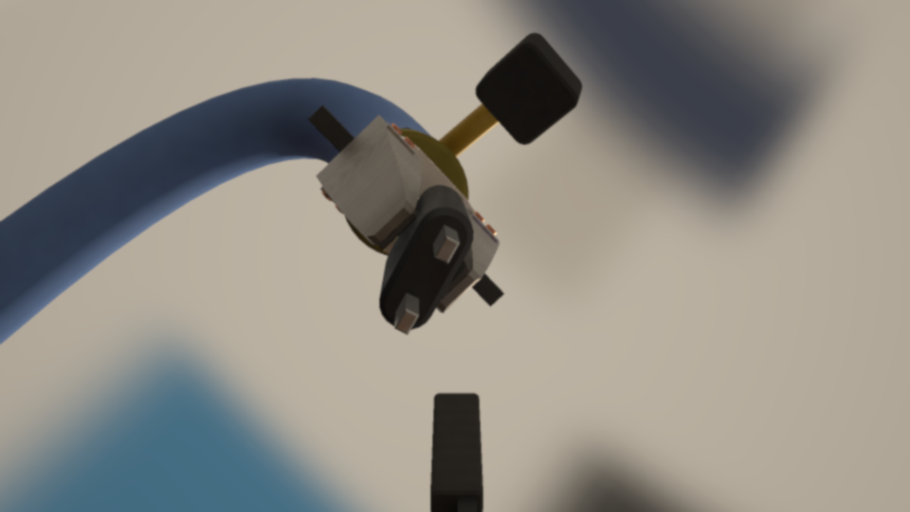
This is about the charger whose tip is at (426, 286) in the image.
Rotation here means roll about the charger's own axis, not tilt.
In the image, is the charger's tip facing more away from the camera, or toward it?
toward
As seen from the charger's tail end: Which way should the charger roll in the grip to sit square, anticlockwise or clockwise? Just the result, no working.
anticlockwise
